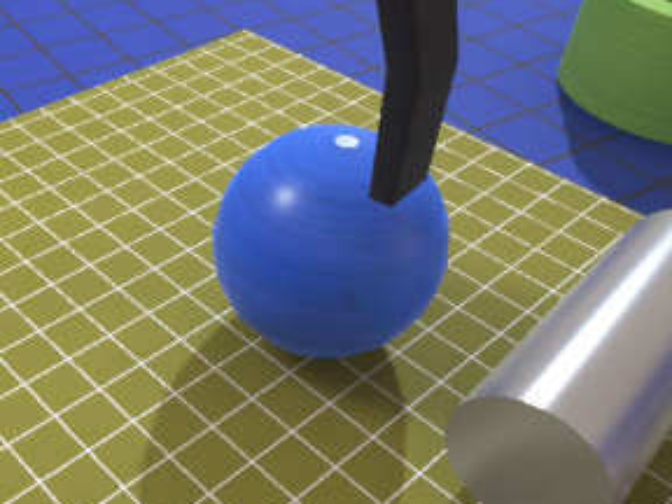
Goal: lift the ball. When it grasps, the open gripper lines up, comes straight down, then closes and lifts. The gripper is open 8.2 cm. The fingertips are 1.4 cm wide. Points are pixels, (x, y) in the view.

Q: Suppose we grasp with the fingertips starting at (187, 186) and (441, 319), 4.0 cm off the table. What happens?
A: It's held firmly, and lifts cleanly.
